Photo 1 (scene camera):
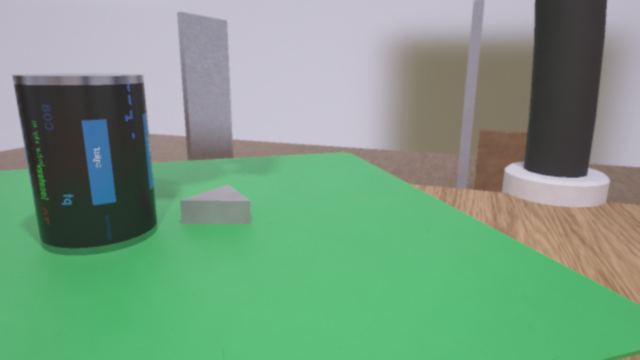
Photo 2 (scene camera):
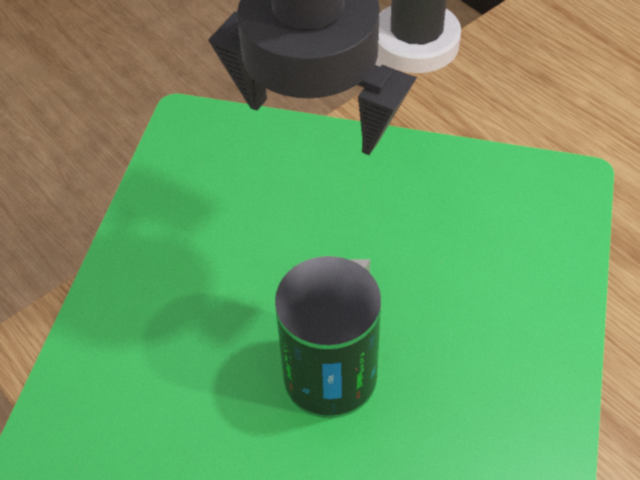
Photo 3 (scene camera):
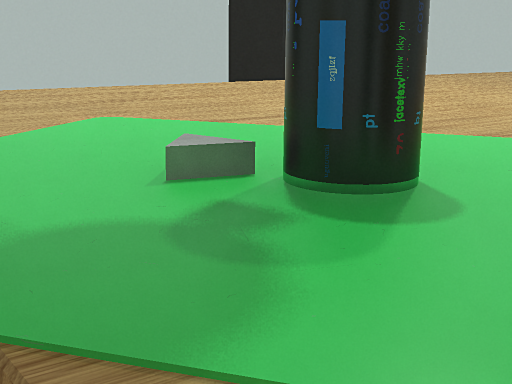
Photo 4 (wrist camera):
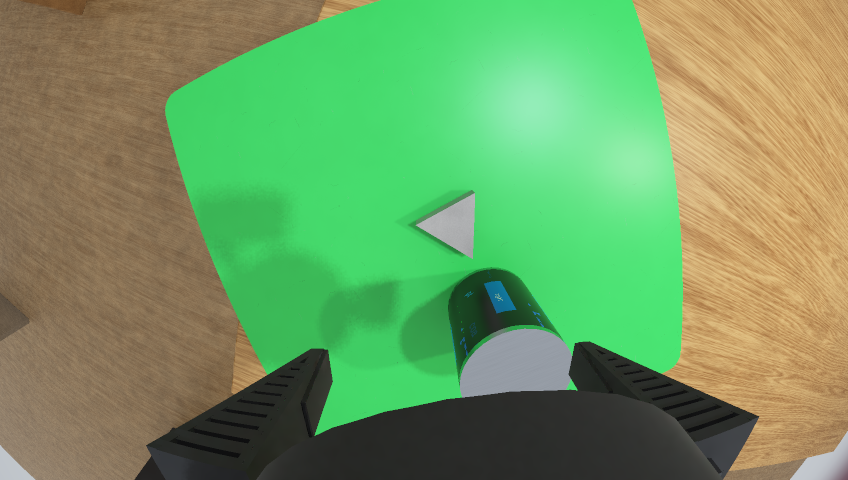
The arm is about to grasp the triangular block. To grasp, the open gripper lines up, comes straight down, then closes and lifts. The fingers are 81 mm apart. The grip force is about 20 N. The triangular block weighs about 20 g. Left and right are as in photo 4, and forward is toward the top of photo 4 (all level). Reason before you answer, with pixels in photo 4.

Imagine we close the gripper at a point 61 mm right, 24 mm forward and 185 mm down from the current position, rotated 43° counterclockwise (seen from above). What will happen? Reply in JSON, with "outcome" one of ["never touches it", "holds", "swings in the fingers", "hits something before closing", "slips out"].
Open fingertips: [473, 236] and [546, 169]
Their height above the table: 8 mm
Way in: a finger hits the triangular block at [469, 233].
Answer: {"outcome": "hits something before closing"}
